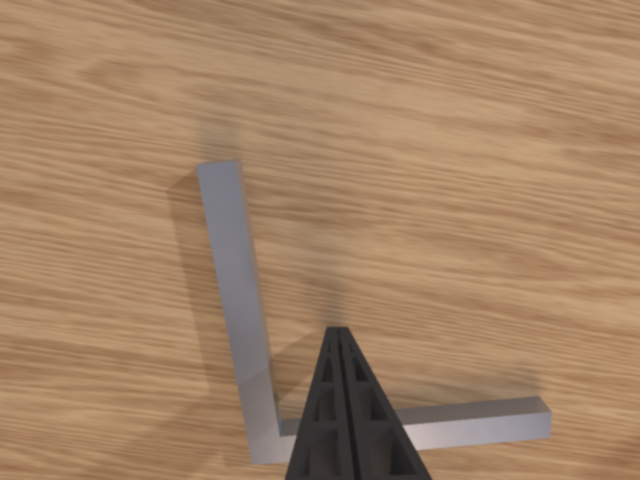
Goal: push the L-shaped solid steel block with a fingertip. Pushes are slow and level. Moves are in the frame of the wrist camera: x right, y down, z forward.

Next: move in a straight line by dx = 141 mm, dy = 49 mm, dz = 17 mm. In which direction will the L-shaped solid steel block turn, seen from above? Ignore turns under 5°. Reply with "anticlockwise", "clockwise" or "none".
none
